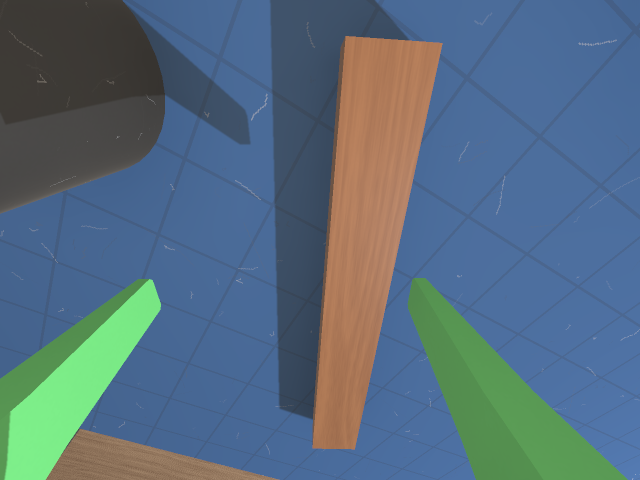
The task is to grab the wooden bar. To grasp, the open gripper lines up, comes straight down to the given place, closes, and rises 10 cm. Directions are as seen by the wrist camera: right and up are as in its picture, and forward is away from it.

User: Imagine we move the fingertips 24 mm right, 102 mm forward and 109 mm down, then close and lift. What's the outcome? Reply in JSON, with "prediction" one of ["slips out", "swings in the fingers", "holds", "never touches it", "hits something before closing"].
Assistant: {"prediction": "holds"}
